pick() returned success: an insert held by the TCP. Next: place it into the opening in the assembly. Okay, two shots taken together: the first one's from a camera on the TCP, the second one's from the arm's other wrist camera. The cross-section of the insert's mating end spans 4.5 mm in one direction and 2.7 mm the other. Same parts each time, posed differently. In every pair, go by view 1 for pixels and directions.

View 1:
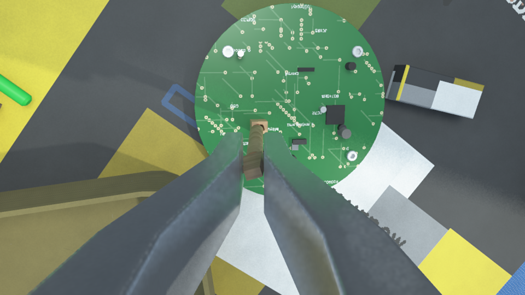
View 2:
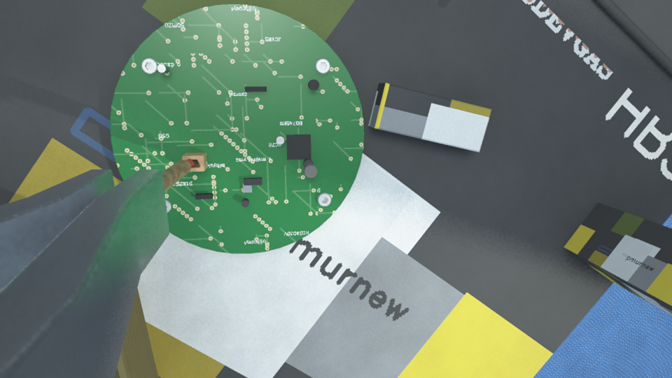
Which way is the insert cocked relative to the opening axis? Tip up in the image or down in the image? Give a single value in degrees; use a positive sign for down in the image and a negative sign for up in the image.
-4.3
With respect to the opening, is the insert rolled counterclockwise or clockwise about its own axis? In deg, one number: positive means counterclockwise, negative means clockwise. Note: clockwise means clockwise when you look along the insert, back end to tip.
16.6
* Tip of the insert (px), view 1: [256, 126]
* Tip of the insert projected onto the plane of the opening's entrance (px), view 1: [256, 126]

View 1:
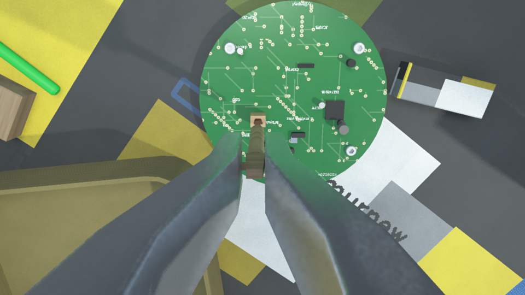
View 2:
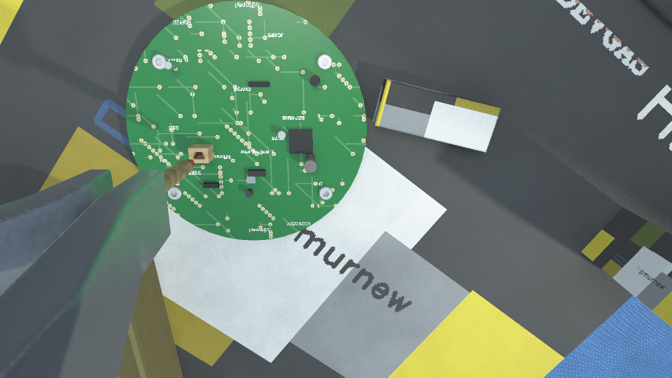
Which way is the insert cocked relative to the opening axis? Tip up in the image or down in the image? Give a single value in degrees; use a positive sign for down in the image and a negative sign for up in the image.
0.0
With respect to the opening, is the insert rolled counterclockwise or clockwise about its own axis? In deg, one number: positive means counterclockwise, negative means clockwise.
0.0
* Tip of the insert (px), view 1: [257, 126]
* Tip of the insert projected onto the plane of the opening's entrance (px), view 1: [257, 121]
